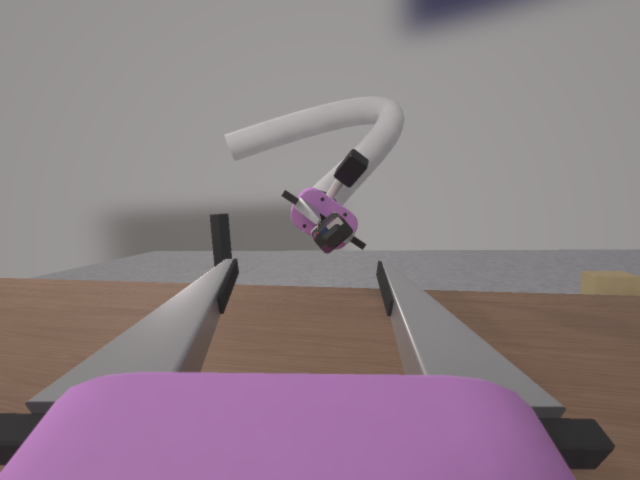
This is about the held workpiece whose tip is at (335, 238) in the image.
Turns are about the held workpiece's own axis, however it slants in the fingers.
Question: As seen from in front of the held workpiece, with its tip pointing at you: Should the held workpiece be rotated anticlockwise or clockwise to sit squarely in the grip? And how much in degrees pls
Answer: Anticlockwise, 15°
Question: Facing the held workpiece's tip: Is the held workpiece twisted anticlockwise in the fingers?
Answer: No
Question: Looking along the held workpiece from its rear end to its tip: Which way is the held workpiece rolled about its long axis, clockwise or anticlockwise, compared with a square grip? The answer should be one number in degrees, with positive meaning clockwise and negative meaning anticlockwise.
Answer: -15
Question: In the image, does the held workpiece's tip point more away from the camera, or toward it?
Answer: Toward
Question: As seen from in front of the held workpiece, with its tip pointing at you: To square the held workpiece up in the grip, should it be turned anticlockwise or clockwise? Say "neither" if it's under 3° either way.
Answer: Anticlockwise
